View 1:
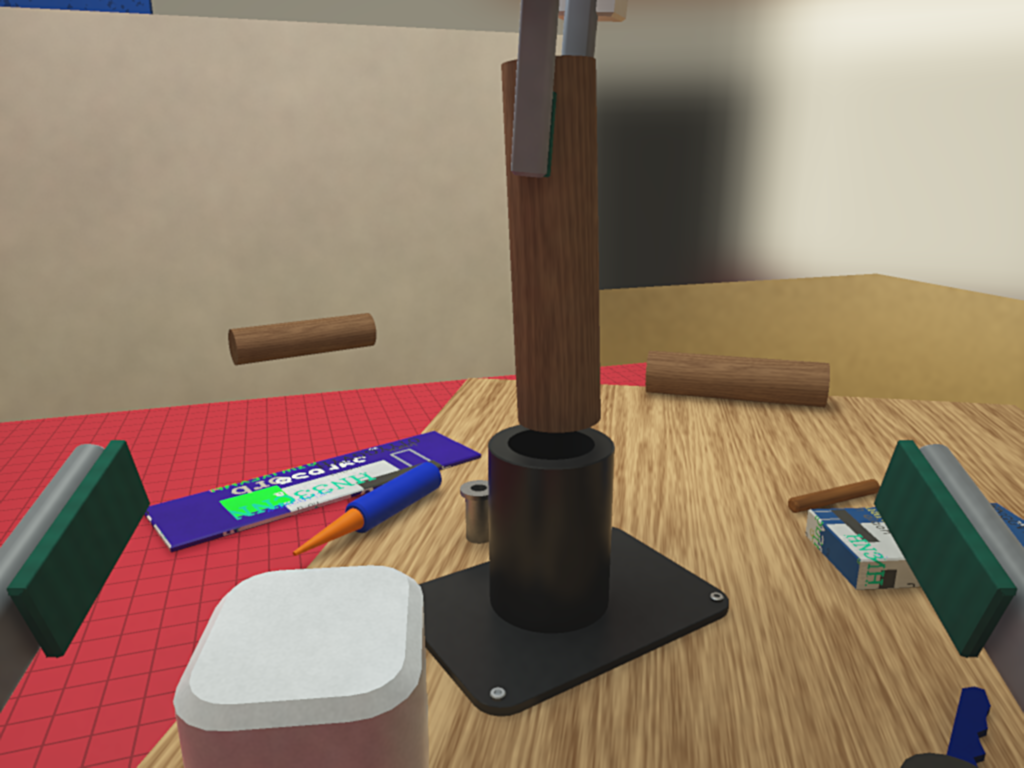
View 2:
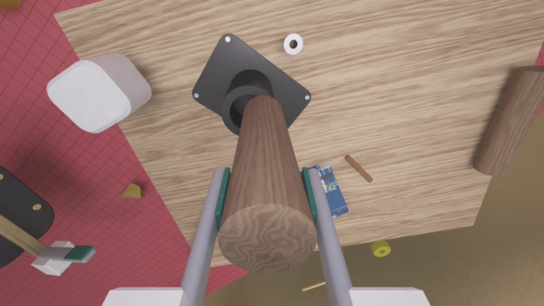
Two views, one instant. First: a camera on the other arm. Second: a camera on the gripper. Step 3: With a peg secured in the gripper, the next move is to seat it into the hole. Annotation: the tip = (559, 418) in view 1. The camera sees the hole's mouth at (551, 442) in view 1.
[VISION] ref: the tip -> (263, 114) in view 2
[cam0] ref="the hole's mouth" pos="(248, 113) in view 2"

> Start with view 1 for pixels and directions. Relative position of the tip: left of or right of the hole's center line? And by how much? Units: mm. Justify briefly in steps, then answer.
Tip at (559, 418), hole at (551, 442)
Gap along the axis ≈ 4.8 mm
Pushed straight in, it lands at (558, 432)
Its miss has a component of 7.7 px right
Scale that way ≈ 3.17 px/mm
Offset = 7.7 / 3.17 = 2.4 mm
Answer: right, 2.4 mm
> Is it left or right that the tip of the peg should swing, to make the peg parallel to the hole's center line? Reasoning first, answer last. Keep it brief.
Tip at (559, 418)
50 mm back along its center line: (554, 261)
If it were straight, that would be at (561, 261)
The difference has a component of 7.4 px left
At about 3.33 px/mm, that's 7.4 / 3.33 = 2.2 mm
Its tail end leans asin(2.2 / 50) = 3° that way, so its tip points right
Answer: left
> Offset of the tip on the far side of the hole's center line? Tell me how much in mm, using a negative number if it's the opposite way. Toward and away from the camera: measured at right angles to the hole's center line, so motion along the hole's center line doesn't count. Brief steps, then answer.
View 1: tip at (559, 418), hole at (551, 442)
View 2: tip at (263, 114), hole at (248, 113)
Let g be the gap along the axis, d the offset away from view 1's camera, and s the offset to the right in view 1
s ≈ 2.4 mm
In view 1 it looks 8.0 mm out along the axis: 0.93 g + 0.37 d = 8.0
In view 2 it looks 9.8 mm across the axis (right is positive): 0.9 d + 0.44 s = 9.8
Solving: g = 4.7 mm, d = 9.7 mm
Answer: 9.7
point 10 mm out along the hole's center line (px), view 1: (551, 412)
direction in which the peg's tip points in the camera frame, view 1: [0.05, 0.96, 0.28]
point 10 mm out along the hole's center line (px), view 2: (248, 118)
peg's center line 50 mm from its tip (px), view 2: (264, 148)
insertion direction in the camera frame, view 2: [-0.03, -0.50, 0.86]
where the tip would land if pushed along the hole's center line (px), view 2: (263, 112)
